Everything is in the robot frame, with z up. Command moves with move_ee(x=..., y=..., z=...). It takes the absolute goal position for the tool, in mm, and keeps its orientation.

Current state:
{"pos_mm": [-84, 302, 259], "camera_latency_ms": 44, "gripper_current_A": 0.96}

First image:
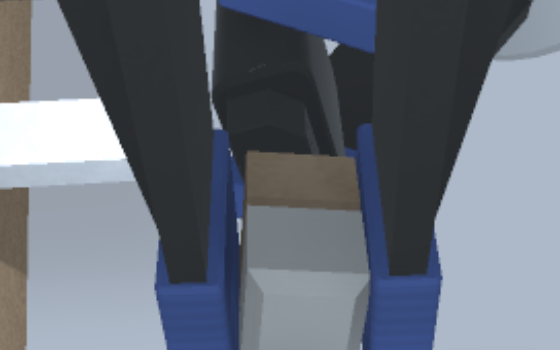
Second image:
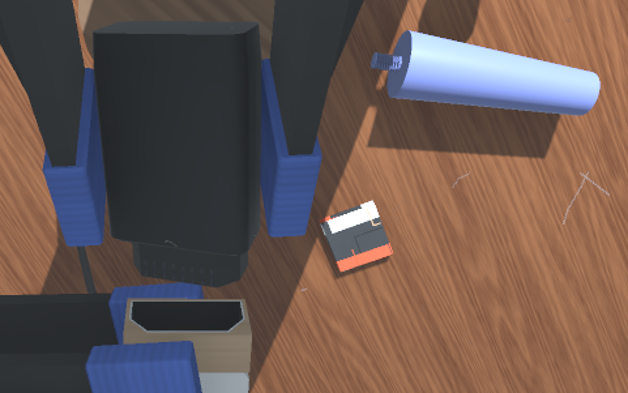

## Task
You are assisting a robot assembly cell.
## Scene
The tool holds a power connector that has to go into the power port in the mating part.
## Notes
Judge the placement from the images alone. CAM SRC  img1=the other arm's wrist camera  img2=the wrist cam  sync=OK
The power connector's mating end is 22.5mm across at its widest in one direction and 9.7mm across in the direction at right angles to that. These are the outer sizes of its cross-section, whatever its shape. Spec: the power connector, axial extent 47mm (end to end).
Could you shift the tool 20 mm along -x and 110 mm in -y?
move_ee(x=-104, y=192, z=259)
